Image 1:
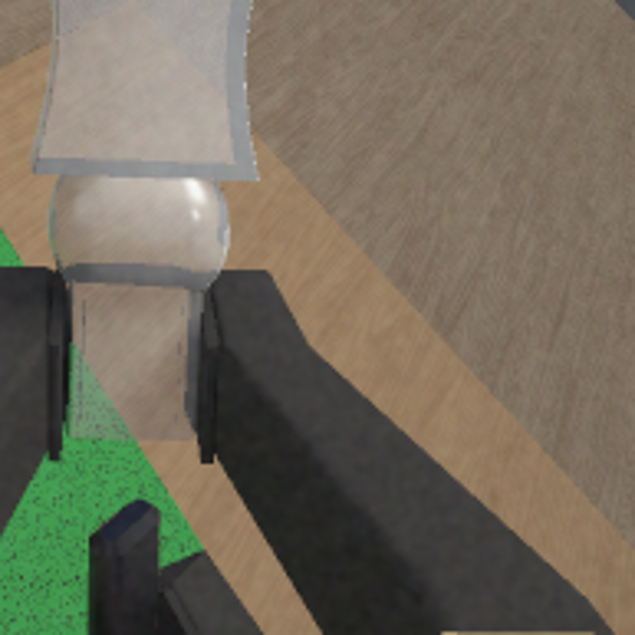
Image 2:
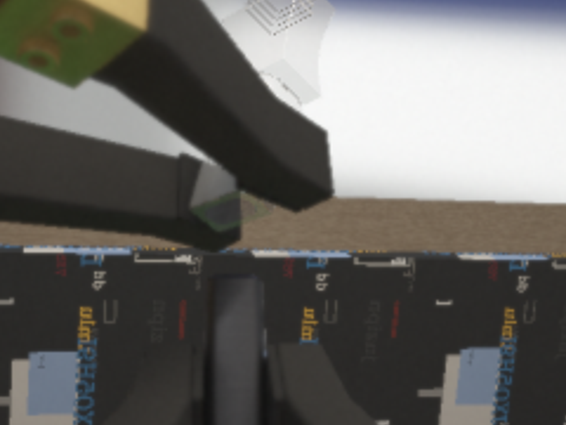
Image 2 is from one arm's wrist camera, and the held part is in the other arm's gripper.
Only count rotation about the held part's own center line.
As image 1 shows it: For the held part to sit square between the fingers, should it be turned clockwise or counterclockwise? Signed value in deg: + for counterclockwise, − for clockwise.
-6
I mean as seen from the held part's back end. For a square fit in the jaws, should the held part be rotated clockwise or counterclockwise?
clockwise
